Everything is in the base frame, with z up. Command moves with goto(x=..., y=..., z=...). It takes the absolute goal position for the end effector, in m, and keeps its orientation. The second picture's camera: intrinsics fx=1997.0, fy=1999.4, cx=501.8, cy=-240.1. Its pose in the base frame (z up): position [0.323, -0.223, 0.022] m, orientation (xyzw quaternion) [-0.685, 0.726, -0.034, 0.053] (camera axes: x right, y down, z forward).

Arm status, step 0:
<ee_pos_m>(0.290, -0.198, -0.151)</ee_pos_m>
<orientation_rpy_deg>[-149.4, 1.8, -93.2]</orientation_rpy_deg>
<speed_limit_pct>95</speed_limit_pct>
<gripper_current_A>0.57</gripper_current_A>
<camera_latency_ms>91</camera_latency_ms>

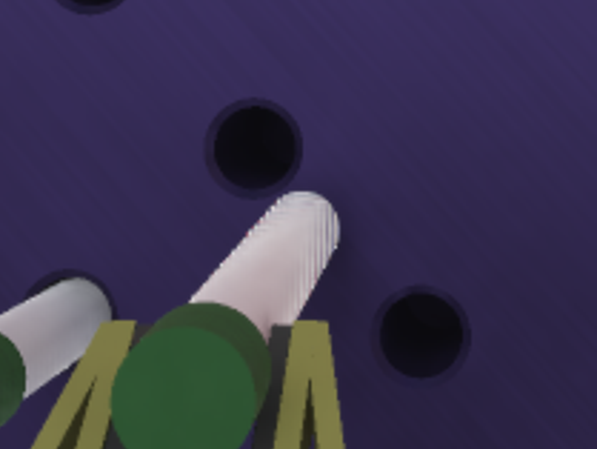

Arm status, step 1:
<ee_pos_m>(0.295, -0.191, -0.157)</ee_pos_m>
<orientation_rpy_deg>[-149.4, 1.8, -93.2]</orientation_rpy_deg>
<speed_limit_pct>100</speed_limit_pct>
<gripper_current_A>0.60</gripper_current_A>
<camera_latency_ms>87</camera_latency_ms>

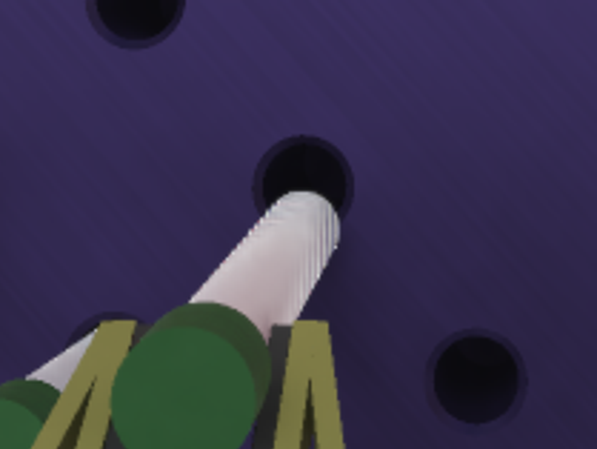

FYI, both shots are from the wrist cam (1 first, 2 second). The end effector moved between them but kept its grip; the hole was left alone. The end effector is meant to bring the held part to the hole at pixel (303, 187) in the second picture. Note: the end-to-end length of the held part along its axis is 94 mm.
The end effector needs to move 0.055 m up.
goto(x=0.295, y=-0.191, z=-0.102)
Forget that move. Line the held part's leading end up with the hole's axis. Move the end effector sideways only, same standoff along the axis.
goto(x=0.300, y=-0.191, z=-0.157)
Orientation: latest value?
[-149.4, 1.8, -93.2]
